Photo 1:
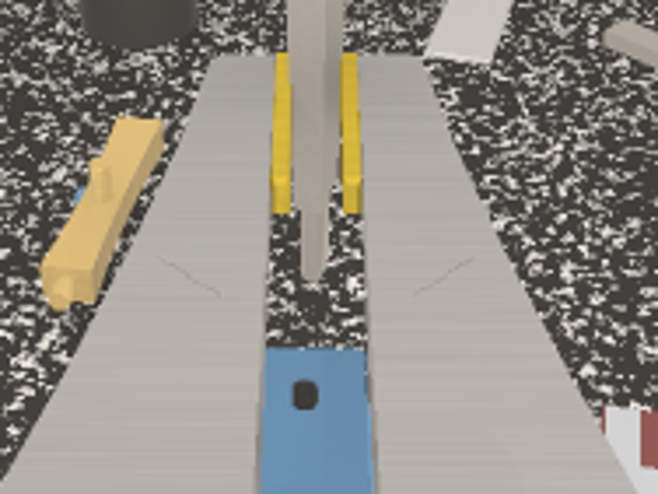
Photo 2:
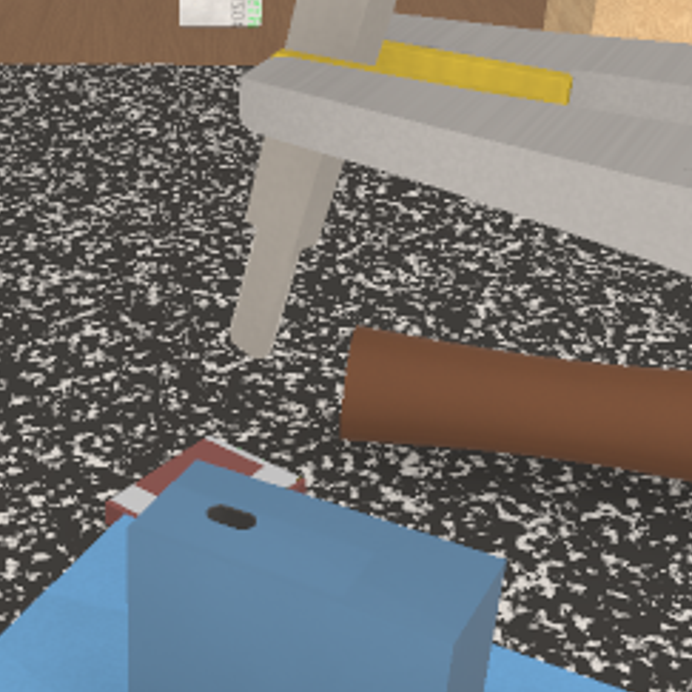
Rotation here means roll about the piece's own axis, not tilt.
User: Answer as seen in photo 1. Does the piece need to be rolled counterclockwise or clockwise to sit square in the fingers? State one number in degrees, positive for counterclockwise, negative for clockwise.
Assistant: 17
